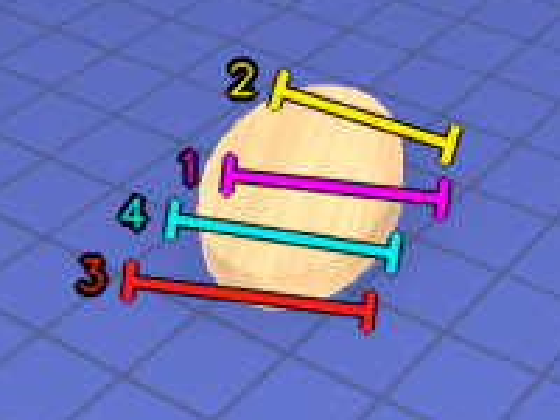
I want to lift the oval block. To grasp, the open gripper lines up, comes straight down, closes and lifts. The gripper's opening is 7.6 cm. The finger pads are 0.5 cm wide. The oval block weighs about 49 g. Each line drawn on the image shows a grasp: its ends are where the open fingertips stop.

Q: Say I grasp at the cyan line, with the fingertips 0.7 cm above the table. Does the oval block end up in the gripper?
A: Yes
